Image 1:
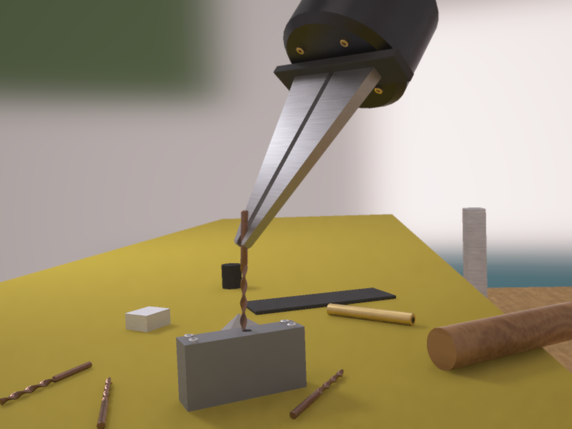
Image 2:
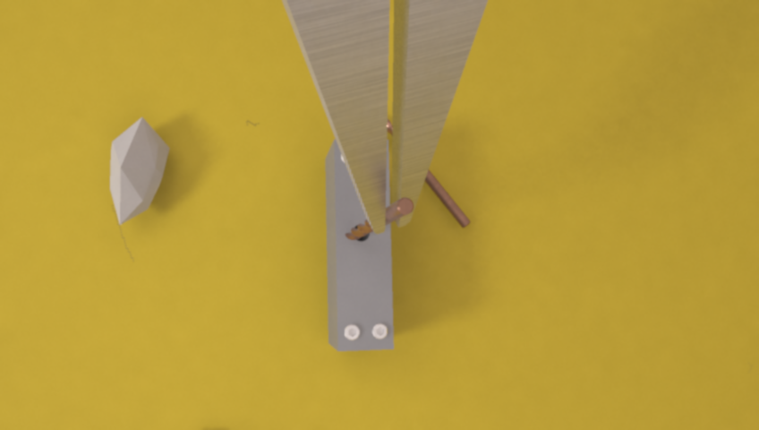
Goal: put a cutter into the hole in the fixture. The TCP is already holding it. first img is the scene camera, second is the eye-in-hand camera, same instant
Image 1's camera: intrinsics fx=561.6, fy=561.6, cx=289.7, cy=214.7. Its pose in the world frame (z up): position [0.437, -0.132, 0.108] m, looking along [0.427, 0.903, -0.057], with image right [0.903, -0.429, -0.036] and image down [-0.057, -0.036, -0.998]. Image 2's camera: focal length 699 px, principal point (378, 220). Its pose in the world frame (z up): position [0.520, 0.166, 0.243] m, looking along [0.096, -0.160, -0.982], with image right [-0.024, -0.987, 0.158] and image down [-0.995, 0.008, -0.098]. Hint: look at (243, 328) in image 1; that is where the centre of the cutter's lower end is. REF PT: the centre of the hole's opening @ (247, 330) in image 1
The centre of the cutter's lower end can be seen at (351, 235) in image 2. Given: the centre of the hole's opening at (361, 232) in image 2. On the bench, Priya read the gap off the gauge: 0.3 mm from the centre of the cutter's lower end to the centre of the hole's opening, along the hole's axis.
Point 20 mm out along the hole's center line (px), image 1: (245, 292)
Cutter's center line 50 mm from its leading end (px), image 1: (244, 234)
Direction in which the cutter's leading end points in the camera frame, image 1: [-0.02, 0.99, 0.11]
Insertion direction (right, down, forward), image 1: [0.04, 1.00, 0.06]
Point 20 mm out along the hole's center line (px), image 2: (370, 226)
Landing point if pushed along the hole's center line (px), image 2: (350, 235)
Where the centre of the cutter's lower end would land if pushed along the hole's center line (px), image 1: (243, 329)
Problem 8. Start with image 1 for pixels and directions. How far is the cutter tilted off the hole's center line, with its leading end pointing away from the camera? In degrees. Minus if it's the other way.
3.4
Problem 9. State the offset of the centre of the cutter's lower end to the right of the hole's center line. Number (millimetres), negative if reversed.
-2
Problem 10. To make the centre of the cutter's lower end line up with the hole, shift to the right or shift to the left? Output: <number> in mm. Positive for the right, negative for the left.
2
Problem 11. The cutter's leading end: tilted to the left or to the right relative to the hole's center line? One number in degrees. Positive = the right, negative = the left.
-2.9
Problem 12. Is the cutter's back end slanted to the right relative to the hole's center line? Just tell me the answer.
Yes
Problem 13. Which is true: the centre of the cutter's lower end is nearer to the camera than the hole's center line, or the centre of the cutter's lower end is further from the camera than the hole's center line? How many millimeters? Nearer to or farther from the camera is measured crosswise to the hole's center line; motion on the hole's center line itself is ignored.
Further, 3 mm
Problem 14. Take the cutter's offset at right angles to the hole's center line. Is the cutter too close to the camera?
No.
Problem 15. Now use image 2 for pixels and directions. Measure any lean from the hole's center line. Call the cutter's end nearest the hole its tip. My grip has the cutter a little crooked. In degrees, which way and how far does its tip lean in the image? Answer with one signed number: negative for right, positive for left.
4.2°
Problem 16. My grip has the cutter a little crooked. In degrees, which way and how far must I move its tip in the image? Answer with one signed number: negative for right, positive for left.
-4.2°
